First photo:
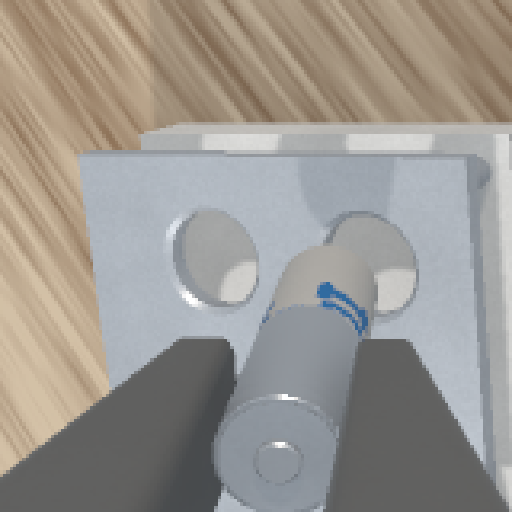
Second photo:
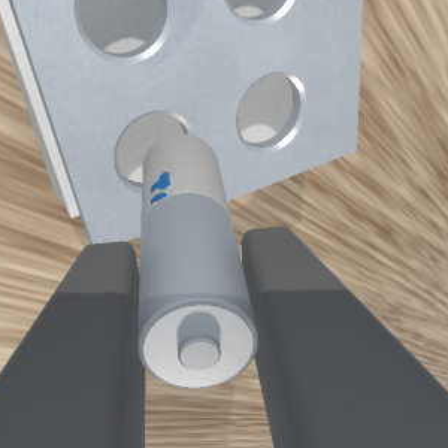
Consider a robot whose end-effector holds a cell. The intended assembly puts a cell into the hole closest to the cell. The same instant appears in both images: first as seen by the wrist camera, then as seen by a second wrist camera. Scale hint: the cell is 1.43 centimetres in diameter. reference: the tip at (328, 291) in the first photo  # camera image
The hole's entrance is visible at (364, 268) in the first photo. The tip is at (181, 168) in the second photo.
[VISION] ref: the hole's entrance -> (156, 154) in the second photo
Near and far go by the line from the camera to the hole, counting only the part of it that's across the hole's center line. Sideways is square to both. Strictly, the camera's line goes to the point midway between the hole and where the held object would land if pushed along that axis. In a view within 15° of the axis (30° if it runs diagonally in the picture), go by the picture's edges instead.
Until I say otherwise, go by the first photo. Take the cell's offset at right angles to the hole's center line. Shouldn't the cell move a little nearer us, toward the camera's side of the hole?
Yes
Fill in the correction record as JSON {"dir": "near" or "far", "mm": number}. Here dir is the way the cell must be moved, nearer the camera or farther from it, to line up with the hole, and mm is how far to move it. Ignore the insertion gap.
{"dir": "near", "mm": 1.2}
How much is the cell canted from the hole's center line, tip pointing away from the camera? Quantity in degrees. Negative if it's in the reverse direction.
17
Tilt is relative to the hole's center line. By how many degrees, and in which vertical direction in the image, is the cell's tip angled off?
14° up
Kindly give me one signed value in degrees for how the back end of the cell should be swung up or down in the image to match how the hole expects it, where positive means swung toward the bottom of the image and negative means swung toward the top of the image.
-14°
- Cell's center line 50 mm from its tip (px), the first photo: (279, 458)
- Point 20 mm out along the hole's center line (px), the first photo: (299, 307)
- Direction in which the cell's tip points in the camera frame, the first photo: [0.00, -0.30, 0.95]
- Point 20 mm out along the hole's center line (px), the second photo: (200, 196)
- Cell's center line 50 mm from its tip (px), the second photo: (198, 348)
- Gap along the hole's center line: 9.8 mm
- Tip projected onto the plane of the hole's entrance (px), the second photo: (160, 149)
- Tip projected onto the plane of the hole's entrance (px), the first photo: (359, 272)
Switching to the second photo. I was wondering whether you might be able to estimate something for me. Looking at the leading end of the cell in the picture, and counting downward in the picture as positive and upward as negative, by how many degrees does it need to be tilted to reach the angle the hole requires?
+16°
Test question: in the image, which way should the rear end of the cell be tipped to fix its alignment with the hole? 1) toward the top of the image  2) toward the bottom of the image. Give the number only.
1
